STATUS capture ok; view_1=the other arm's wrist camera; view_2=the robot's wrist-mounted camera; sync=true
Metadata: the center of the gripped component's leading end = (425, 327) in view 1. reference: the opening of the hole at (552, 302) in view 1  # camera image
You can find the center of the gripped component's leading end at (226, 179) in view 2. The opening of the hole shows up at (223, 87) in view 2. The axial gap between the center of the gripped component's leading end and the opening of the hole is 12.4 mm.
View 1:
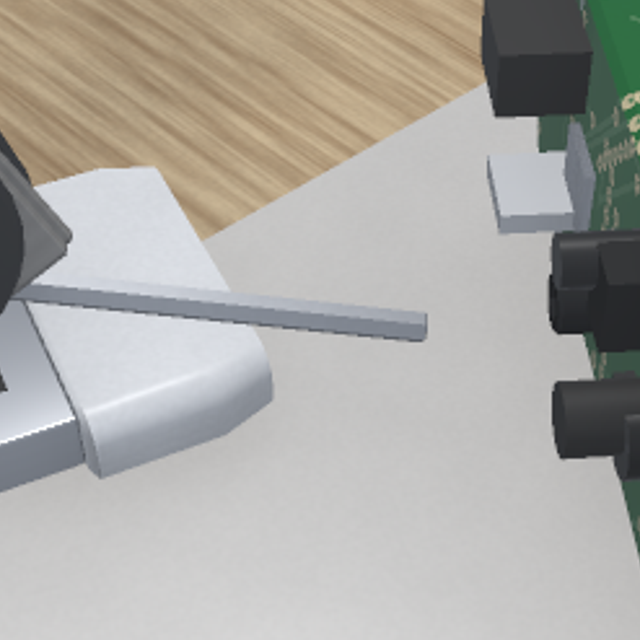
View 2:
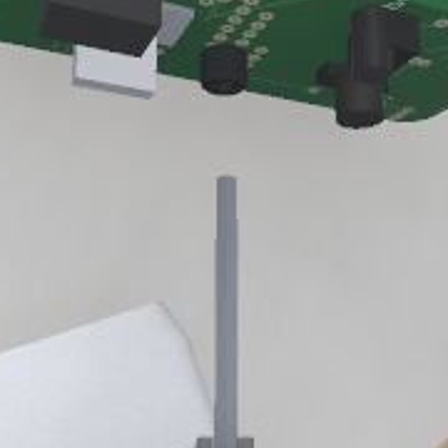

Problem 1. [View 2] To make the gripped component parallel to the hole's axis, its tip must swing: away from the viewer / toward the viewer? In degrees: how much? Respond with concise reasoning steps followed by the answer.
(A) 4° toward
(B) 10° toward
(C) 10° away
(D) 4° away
If it were straight, the gripped component would be seen about 72° from end-on
It's seen about 62° from end-on
Its rear end leans 72 - 62 = 10° toward the viewer, so its tip points away from the viewer
Answer: B
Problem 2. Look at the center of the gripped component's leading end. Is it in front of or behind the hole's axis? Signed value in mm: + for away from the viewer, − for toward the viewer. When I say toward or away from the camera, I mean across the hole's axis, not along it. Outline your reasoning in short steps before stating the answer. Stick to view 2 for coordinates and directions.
View 2: tip at (226, 179), hole at (223, 87)
View 1: tip at (425, 327), hole at (552, 302)
Let g be the gap along the axis, d the offset away from view 2's camera, and s the offset to the right in view 2
s ≈ 0.5 mm
In view 2 it looks 12.0 mm out along the axis: 0.9 g + 0.43 d = 12.0
In view 1 it looks 1.8 mm across the axis (down is positive): 0.93 d + 0.37 s = 1.8
Solving: g = 12.5 mm, d = 1.7 mm
Answer: 1.7
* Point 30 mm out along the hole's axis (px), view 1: (240, 319)
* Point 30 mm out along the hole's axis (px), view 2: (221, 310)
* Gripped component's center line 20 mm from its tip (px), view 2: (226, 325)
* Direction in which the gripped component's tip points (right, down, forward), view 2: [-0.01, -0.92, 0.38]
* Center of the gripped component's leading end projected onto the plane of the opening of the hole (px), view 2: (227, 92)
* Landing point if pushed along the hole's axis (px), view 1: (553, 321)
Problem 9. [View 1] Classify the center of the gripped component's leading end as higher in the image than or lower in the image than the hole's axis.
Lower
